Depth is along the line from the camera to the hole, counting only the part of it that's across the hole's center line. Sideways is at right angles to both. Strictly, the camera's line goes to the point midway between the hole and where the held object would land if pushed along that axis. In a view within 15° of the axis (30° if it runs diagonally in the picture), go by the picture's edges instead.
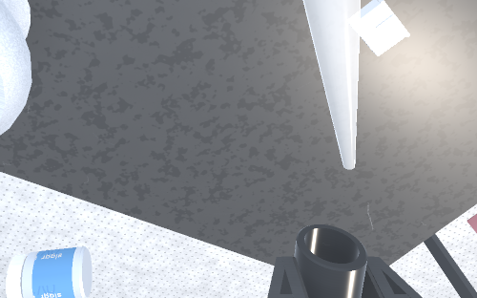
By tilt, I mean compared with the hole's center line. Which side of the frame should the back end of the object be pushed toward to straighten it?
Right
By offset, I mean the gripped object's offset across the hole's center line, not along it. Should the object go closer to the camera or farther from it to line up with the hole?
Farther
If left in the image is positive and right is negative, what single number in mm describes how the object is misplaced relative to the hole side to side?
-1.4 mm
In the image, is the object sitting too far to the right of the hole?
Yes
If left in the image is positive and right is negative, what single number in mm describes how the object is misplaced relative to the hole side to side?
-1.4 mm
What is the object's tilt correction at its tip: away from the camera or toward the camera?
The tip needs 17° toward the camera.
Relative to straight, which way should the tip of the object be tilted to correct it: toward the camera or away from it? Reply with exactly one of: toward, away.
toward
